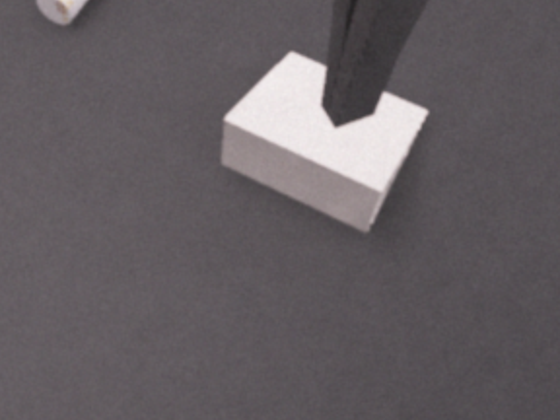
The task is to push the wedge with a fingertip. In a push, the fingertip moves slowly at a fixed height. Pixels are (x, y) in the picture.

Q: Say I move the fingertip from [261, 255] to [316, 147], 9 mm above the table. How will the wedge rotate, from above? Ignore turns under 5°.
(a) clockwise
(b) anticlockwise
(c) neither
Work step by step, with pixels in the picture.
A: In the picture, it goes mostly up.
The center of mass is at [320, 139].
The push's line passes through the center of mass.
Pushing up, through the center of mass, slides it with almost no turn.
Answer: c
